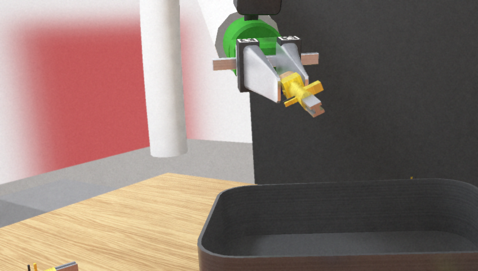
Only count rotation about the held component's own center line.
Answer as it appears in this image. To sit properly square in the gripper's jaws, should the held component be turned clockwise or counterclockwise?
clockwise
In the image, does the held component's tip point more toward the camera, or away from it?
toward
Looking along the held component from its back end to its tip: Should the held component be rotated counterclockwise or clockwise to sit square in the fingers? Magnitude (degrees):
counterclockwise, 22 degrees
